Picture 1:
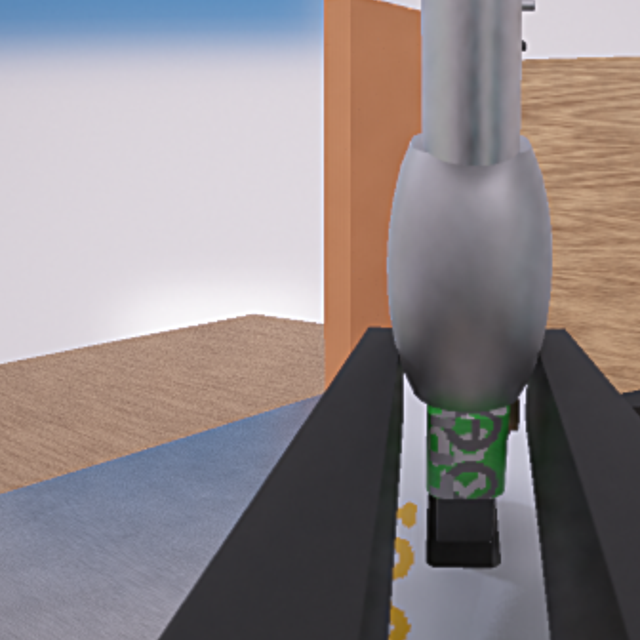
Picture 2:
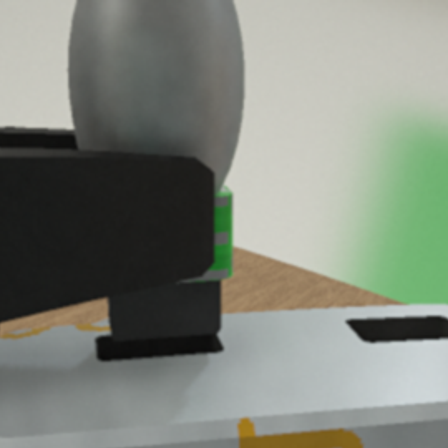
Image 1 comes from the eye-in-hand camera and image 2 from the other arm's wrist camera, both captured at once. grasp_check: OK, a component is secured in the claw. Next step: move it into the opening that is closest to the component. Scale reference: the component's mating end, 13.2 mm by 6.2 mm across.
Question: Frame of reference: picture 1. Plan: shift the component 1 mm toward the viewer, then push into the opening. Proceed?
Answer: Yes. It's already straight, so go ahead.

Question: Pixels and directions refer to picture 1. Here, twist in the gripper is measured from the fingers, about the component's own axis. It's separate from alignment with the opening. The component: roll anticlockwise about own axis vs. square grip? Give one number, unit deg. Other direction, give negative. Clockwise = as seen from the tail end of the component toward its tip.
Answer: 0

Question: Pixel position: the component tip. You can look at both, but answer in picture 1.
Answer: (462, 509)

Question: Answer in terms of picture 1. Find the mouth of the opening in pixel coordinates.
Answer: (462, 527)

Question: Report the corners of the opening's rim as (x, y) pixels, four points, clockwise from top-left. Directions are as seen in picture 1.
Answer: (429, 491), (493, 491), (499, 567), (427, 566)

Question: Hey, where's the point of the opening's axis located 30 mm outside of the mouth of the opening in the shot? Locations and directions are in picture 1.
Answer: (469, 288)

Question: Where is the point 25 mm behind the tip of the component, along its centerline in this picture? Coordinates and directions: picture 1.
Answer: (468, 313)

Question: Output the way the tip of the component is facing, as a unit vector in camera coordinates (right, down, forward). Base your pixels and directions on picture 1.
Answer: [0.02, 0.92, 0.39]

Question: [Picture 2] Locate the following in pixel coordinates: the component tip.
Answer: (163, 328)

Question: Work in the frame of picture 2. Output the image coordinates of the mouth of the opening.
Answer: (158, 343)

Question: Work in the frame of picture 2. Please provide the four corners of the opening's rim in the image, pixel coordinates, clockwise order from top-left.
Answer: (95, 336), (212, 327), (224, 351), (98, 361)

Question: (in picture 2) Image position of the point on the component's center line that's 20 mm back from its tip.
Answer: (158, 166)

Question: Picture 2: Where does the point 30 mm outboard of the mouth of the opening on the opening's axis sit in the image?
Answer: (150, 97)

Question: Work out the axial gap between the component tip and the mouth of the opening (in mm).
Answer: 2

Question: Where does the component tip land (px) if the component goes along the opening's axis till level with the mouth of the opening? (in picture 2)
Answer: (164, 343)

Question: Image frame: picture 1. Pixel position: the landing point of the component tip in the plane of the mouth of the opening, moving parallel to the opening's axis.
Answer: (462, 523)
